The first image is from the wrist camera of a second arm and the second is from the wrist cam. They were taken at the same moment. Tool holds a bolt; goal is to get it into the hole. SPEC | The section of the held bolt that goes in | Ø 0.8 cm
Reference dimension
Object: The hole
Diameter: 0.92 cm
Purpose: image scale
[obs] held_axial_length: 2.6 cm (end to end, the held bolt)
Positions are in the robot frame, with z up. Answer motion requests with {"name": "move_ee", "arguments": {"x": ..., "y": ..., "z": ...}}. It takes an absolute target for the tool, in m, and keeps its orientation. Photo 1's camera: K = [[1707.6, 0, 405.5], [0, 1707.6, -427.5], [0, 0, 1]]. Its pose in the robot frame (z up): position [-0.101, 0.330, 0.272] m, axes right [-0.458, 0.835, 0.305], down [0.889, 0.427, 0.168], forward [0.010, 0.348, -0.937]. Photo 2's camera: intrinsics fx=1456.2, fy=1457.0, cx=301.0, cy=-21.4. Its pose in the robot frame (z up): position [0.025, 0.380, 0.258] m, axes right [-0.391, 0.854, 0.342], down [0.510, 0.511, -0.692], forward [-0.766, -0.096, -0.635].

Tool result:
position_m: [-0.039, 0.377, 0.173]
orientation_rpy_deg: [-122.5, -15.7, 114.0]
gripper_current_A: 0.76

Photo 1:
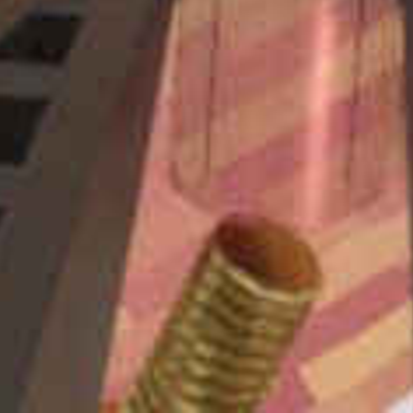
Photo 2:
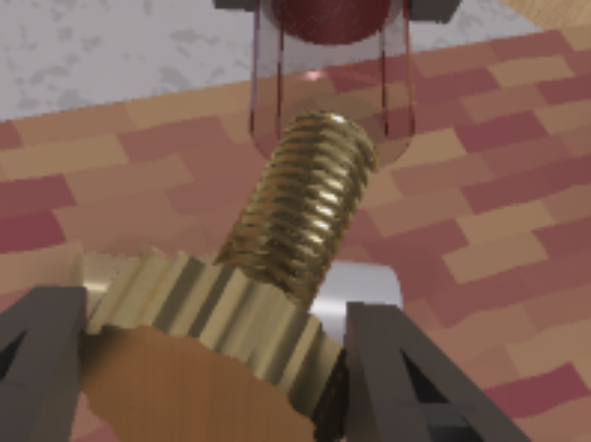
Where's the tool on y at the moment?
0.377

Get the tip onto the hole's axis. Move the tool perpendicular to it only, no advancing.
{"name": "move_ee", "arguments": {"x": -0.039, "y": 0.378, "z": 0.170}}
